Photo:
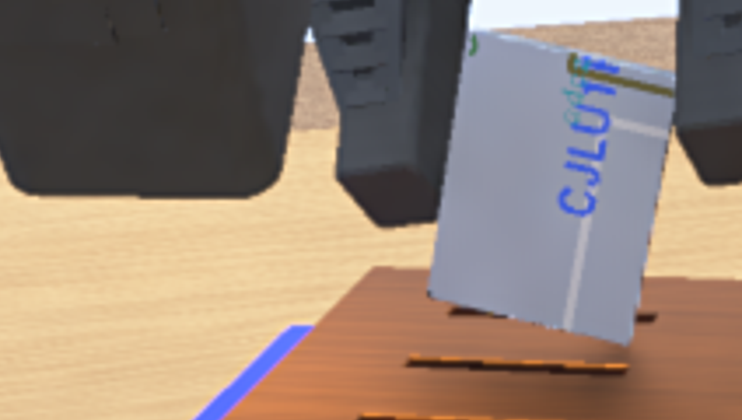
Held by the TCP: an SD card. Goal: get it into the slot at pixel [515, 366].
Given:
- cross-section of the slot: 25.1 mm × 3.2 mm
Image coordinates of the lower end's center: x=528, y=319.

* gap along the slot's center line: 0.29 cm
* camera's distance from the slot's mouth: 23.4 cm
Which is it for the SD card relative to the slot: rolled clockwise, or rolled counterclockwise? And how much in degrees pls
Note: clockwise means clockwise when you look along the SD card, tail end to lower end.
clockwise, 0.5°
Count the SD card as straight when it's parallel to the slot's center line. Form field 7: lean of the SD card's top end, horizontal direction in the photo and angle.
Right, 11.6°
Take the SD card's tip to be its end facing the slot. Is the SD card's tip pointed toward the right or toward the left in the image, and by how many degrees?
Toward the left, 11.6°
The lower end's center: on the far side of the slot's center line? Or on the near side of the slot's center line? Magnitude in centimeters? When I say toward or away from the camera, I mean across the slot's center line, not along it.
far side, 0.71 cm
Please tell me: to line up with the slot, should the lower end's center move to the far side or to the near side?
near side
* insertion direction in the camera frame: [0.02, 0.95, 0.32]
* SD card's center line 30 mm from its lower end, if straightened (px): x=516, y=62
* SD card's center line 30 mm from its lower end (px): x=572, y=68
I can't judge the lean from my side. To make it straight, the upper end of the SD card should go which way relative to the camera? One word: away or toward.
away
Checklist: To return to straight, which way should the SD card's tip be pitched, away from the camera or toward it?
The tip should be pitched 2.2° toward the camera.
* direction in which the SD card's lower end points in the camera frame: [-0.19, 0.93, 0.33]
